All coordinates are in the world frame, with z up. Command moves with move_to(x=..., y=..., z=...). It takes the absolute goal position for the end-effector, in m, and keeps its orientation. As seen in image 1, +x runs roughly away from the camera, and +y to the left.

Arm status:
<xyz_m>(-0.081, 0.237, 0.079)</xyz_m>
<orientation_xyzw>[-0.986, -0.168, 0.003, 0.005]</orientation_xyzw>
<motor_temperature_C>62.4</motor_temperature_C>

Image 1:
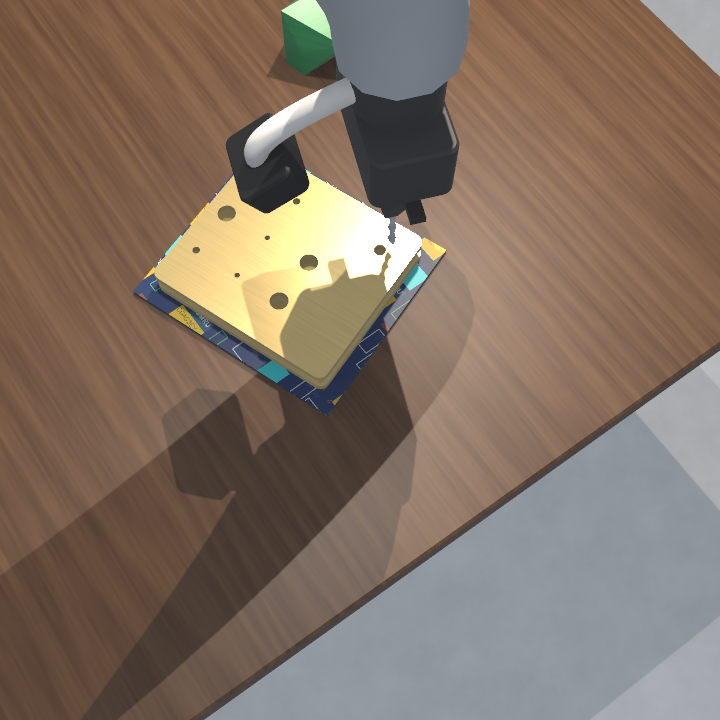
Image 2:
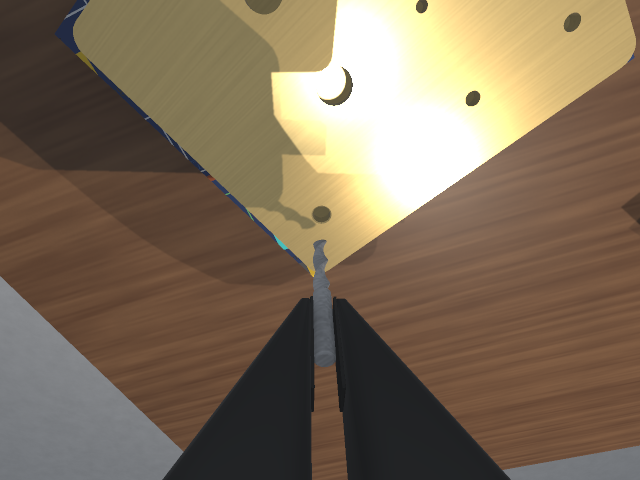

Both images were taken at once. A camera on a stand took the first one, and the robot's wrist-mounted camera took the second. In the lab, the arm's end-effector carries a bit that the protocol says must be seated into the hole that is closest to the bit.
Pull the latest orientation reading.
[-0.986, -0.168, 0.003, 0.005]
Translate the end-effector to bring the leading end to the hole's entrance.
move_to(x=-0.083, y=0.245, z=0.069)
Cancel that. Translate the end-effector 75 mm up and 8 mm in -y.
move_to(x=-0.081, y=0.229, z=0.154)
